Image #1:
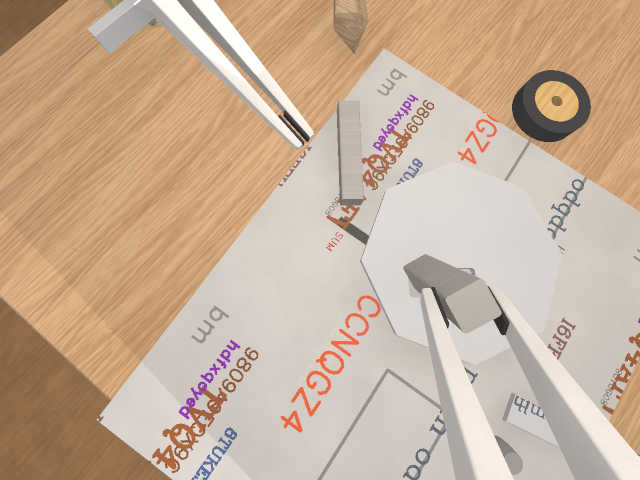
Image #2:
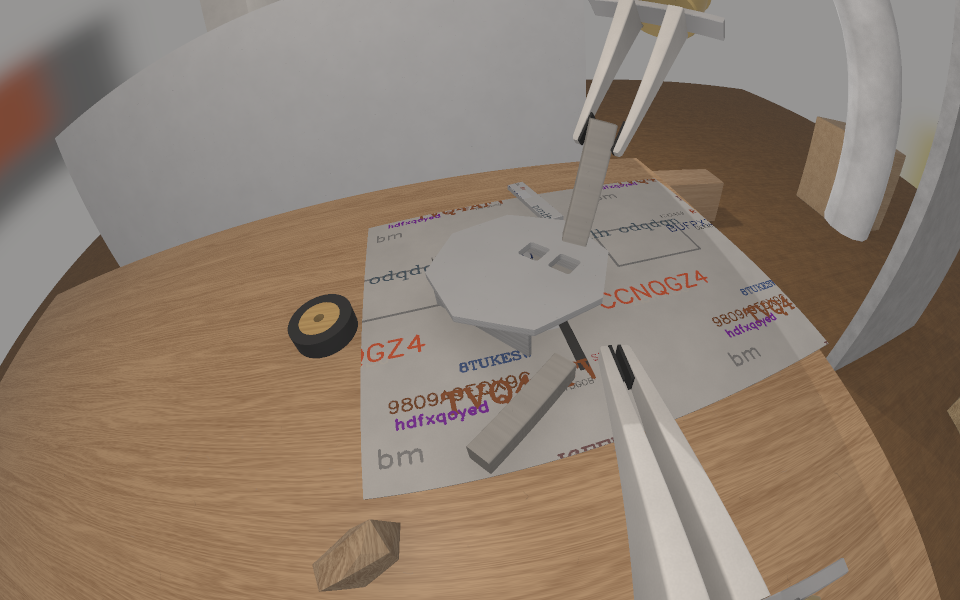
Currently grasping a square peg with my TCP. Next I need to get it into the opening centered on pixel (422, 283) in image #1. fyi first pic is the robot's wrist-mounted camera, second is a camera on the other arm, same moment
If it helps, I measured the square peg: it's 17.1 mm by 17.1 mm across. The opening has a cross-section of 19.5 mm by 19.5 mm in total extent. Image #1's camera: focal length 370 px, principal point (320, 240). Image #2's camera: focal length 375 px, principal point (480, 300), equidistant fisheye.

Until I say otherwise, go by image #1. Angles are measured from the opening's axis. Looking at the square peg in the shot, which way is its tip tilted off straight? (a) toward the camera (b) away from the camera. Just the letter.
b
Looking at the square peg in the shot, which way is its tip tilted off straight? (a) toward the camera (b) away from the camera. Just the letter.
b
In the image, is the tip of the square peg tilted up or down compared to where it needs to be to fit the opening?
up
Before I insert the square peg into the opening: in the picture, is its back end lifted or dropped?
Dropped
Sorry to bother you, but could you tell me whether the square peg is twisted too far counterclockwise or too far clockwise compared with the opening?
Counterclockwise
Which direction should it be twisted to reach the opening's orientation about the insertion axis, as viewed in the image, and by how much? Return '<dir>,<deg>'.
clockwise,28.4
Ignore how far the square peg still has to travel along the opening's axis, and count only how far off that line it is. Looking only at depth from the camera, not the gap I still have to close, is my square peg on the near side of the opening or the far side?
It's on the near side.
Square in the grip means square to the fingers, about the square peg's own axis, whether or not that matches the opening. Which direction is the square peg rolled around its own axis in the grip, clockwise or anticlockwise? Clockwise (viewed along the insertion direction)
Anticlockwise
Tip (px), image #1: (421, 271)
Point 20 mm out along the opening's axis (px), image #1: (432, 280)
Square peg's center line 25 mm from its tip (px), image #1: (432, 279)
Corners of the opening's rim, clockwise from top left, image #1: (407, 269), (434, 268), (437, 296), (409, 297)
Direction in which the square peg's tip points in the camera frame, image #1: [0.02, -0.08, 1.00]
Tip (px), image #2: (574, 239)
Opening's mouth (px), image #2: (564, 263)
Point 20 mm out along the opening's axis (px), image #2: (565, 241)
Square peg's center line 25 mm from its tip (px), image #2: (583, 205)
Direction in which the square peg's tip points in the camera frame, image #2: [-0.14, 0.83, 0.55]
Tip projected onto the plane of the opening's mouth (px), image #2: (572, 271)
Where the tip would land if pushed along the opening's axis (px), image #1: (408, 276)
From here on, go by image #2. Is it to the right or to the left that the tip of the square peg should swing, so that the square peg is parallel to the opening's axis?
Right
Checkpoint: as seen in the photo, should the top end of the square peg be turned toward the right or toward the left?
left
